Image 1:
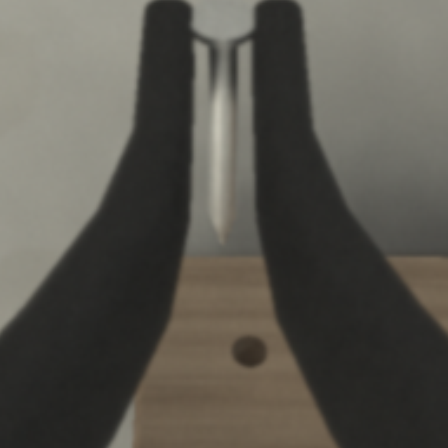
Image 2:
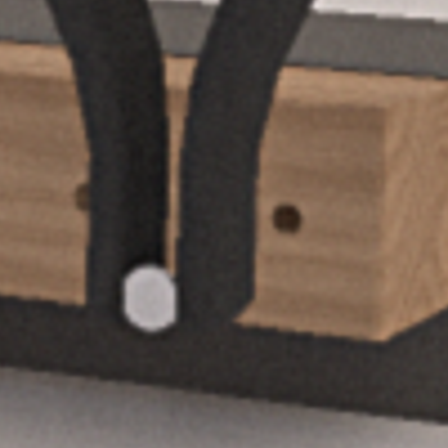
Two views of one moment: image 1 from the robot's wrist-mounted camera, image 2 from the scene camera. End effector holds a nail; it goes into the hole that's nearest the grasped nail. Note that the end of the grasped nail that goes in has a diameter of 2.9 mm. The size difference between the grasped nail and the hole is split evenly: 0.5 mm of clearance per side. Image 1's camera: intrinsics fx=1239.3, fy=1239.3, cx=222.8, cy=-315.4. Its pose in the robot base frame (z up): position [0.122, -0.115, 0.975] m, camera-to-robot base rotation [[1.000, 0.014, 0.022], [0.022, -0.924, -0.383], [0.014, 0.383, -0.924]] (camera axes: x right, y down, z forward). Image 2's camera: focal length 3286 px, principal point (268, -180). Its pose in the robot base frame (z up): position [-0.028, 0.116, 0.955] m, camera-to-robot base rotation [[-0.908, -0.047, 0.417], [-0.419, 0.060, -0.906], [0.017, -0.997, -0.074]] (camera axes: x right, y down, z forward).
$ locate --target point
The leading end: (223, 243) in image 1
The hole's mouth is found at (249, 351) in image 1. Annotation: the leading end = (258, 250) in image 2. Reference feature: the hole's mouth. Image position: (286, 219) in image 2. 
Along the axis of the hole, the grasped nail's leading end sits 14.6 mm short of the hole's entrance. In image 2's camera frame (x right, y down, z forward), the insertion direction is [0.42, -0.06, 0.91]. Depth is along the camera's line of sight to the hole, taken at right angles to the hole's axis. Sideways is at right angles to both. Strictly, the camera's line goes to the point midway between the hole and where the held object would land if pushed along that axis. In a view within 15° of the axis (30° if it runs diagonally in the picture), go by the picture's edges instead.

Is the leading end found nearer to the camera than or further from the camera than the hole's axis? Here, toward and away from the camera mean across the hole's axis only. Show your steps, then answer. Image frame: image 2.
Image 2: leading end at (258, 250), hole at (286, 219)
Image 1: leading end at (223, 243), hole at (249, 351)
Let g be the gap along the axis, d the offset away from image 2's camera, and s the offset downward in image 2
s ≈ 2.0 mm
In image 2 it looks 4.3 mm out along the axis: 0.45 g + 0.89 d - 0.01 s = 4.3
In image 1 it looks 9.6 mm out along the axis: 0.63 g + 0.39 d + 0.67 s = 9.6
Solving: g = 14.7 mm, d = -2.6 mm
=> nearer
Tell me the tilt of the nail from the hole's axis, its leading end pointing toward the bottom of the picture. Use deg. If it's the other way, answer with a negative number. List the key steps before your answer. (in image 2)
Leading end at (258, 250)
20 mm back along its center line: (183, 283)
If it were straight, that would be at (179, 283)
The difference has a component of 1.6 px toward the bottom of the picture
At about 9.39 px/mm, that's 1.6 / 9.39 = 0.2 mm
Its back end leans asin(0.2 / 20) = 1° that way, so its leading end points toward the top of the picture
=> -1
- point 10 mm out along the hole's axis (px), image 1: (252, 282)
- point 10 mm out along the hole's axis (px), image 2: (250, 234)
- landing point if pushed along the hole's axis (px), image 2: (311, 228)
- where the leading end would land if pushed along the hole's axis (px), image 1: (220, 345)
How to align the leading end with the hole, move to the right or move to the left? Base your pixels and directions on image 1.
right
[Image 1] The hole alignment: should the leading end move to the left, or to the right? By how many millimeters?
3.2 mm right
